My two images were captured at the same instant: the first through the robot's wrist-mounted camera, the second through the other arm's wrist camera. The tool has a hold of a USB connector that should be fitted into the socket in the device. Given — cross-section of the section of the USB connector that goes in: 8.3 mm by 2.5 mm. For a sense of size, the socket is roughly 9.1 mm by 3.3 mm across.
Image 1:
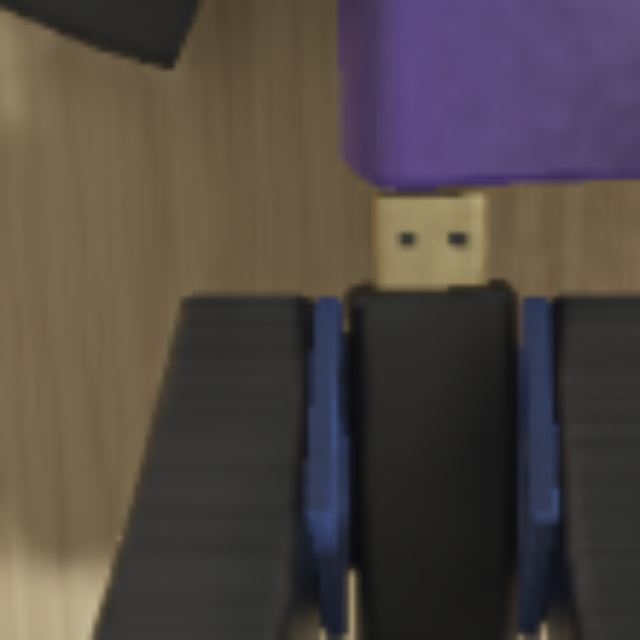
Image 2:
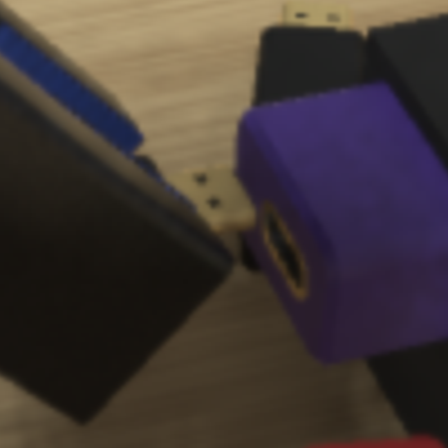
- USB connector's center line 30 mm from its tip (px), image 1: [434, 584]
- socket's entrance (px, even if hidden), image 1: [532, 171]
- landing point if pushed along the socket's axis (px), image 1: [430, 176]
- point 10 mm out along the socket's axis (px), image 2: [176, 272]
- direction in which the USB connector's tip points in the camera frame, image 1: [-0.01, -0.97, -0.23]
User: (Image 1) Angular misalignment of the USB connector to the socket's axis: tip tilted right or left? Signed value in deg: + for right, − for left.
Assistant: 0.1
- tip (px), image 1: [430, 191]
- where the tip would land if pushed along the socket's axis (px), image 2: [253, 192]
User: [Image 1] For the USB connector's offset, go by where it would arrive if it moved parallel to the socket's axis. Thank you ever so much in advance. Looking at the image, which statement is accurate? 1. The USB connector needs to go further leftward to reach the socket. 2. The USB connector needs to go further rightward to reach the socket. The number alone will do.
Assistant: 2
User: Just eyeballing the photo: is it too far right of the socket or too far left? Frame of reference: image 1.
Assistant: It's too far left.
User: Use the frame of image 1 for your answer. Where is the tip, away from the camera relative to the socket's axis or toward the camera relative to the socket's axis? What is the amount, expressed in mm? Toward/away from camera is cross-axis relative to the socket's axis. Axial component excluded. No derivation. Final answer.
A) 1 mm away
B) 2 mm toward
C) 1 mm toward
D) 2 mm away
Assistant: B
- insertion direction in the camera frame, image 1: [-0.01, -0.97, -0.24]
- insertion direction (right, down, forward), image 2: [0.95, -0.22, 0.20]
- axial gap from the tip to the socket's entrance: 1 mm
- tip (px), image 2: [242, 194]
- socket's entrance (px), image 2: [284, 249]
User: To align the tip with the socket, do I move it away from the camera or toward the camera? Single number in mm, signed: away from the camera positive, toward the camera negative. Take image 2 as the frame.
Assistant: -5
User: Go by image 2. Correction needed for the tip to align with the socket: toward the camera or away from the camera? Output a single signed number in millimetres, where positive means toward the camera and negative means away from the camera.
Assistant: 5
